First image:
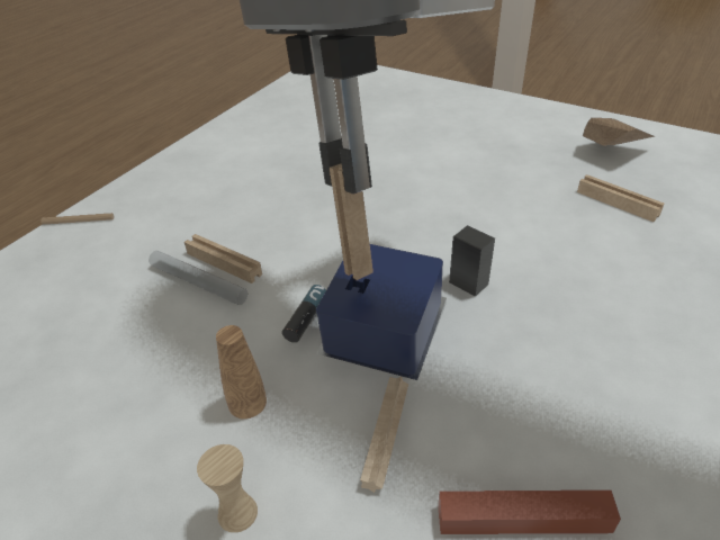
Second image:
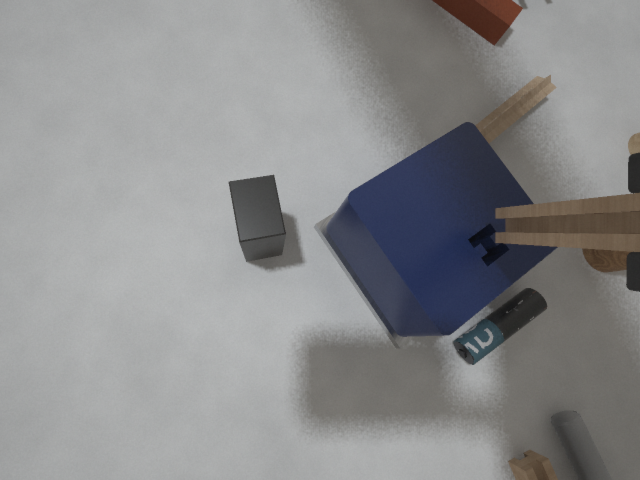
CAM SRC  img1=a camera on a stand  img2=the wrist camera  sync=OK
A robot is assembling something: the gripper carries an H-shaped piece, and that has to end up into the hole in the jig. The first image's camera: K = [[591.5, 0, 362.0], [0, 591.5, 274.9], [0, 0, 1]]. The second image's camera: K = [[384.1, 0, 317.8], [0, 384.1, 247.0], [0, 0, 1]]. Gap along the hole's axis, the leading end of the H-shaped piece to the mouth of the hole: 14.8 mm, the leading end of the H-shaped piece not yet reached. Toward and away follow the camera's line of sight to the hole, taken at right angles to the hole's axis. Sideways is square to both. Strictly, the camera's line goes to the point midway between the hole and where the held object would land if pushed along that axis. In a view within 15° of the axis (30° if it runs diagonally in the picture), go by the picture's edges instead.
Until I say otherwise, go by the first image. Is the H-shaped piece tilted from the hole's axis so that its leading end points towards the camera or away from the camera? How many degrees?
Towards, 18°

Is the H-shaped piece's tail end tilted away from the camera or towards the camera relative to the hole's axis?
Away

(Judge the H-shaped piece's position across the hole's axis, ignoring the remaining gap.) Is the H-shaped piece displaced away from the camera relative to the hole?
No

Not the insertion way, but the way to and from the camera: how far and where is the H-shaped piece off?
3.9 mm too close to the camera

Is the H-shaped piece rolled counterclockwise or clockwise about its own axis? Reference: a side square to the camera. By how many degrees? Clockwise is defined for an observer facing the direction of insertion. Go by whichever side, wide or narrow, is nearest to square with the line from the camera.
Counterclockwise, 33°

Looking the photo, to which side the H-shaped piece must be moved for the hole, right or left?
Left

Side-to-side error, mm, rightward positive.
1.6 mm

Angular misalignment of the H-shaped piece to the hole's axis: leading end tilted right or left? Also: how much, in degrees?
Right, 2°

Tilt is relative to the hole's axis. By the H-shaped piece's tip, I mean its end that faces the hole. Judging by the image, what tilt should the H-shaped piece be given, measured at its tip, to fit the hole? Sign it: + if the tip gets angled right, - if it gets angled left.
-2°

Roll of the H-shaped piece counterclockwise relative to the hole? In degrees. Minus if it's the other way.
-31

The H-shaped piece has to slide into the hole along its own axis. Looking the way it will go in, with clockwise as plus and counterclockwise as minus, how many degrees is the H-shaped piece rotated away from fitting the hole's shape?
+31°
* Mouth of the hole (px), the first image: (357, 284)
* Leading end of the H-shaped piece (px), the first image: (359, 273)
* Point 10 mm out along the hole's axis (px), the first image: (356, 274)
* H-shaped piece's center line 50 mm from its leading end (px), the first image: (349, 202)
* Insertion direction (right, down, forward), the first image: [0.06, 0.70, 0.71]
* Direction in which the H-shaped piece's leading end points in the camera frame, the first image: [0.12, 0.88, 0.47]
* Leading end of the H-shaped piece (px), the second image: (512, 225)
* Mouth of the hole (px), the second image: (488, 244)
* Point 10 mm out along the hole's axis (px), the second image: (504, 238)
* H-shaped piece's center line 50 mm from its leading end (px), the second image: (619, 222)
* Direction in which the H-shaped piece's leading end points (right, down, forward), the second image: [-0.06, -0.05, 1.00]
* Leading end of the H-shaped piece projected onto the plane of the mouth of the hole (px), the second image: (489, 235)
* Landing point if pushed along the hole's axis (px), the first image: (360, 288)

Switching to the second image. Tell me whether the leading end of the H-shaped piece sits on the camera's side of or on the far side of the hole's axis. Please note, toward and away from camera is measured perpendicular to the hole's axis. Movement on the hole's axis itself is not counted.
Far side

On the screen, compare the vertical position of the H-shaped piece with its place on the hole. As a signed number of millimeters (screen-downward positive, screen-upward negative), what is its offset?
-3.6 mm
